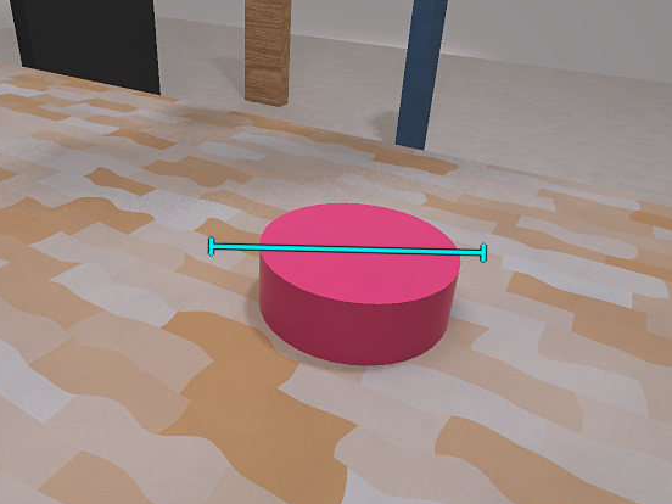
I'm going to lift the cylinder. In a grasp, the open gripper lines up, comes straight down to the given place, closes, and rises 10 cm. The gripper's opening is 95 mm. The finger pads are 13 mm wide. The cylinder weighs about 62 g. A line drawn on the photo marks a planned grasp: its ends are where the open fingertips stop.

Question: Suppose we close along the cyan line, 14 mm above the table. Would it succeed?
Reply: Yes.
